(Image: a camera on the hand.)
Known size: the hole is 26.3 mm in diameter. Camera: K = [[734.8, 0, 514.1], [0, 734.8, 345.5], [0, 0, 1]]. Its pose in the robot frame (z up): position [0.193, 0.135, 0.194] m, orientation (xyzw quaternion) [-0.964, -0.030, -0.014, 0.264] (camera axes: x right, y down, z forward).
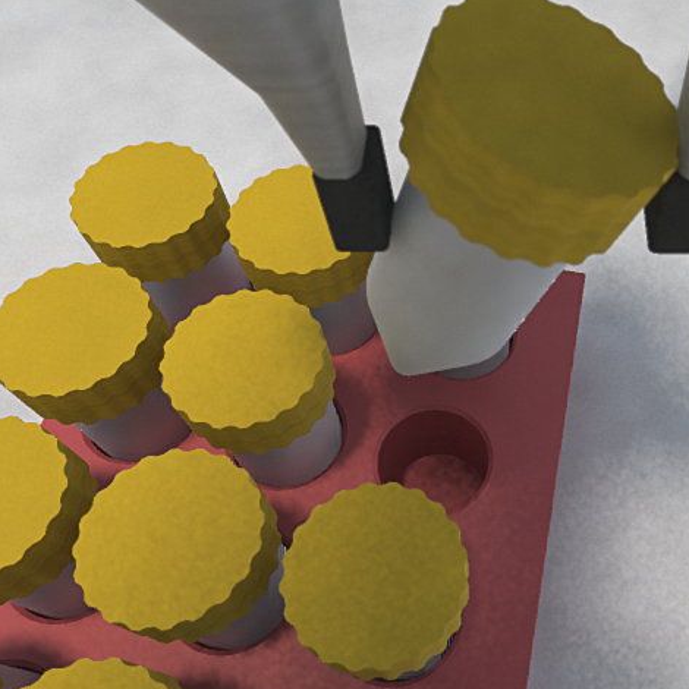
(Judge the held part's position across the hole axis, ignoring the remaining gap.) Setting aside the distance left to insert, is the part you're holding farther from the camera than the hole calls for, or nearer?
Farther
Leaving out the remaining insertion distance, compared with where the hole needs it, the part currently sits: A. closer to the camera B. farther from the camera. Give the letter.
B
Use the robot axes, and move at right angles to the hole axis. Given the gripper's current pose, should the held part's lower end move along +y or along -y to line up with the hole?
-y
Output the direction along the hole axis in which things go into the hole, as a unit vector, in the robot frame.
[0.00, 0.00, -1.00]
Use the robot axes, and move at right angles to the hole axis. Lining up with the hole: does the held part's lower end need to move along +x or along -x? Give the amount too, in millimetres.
2.7 mm +x
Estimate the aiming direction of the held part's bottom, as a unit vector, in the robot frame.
[-0.34, -0.02, -0.94]
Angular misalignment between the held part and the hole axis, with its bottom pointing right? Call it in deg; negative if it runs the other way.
-19
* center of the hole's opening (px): (433, 458)
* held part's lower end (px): (406, 360)
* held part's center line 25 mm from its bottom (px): (448, 288)
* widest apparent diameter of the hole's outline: 112 px
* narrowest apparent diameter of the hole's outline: 104 px
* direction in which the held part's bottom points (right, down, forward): [-0.38, 0.47, 0.80]
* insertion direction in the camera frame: [-0.04, 0.51, 0.86]
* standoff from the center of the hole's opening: 44.1 mm
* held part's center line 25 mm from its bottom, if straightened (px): (393, 281)
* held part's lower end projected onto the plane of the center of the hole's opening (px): (422, 451)
